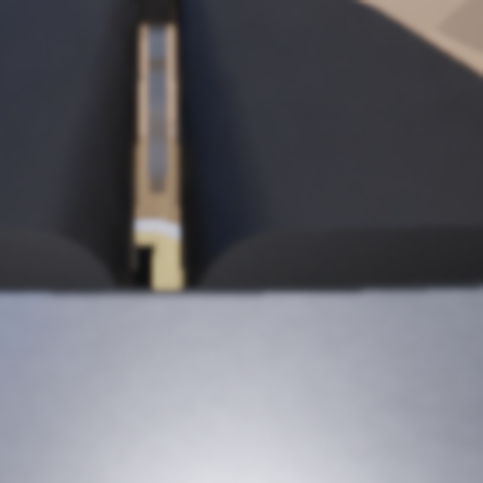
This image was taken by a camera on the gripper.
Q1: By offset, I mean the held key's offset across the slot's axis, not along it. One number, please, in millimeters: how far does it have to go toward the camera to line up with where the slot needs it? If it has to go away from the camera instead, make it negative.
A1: -11 mm

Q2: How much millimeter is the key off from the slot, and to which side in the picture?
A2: 2 mm to the right

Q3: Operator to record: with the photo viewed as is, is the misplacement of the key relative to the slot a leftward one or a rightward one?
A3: Rightward

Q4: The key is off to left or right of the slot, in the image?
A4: Right
